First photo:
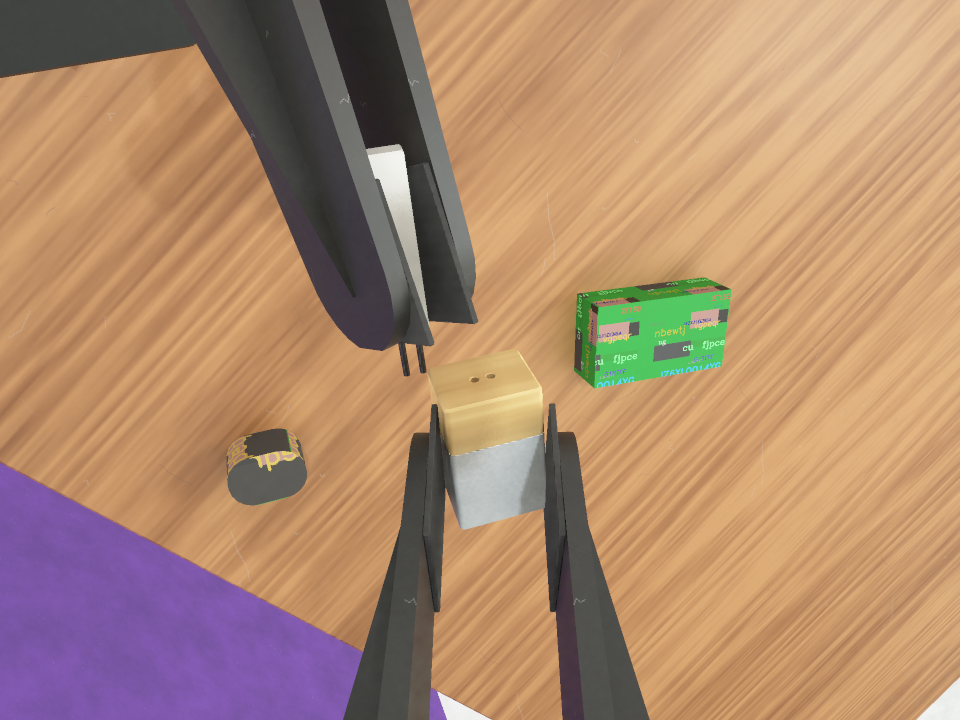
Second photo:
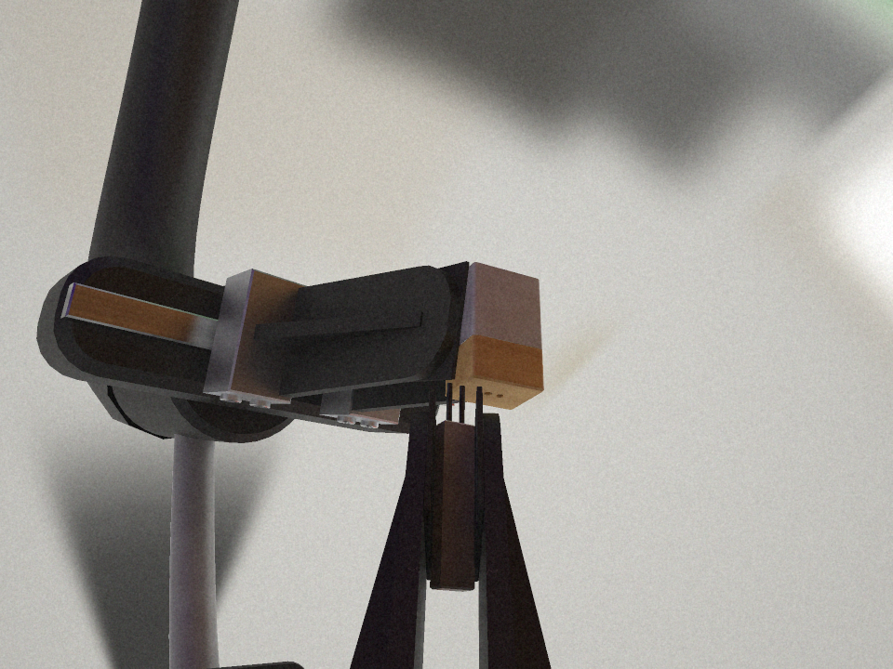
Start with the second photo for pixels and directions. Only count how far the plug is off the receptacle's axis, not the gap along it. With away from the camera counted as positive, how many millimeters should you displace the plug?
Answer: 8 mm

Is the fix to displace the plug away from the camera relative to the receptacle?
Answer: Yes

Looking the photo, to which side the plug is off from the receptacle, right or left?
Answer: Left

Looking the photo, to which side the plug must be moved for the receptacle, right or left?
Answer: Right

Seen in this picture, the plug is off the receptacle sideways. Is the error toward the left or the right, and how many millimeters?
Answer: Toward the left, 7 mm

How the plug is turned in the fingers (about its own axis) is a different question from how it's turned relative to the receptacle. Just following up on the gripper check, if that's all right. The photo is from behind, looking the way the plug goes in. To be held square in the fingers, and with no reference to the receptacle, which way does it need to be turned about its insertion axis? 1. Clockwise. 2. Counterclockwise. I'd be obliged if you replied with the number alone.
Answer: 2
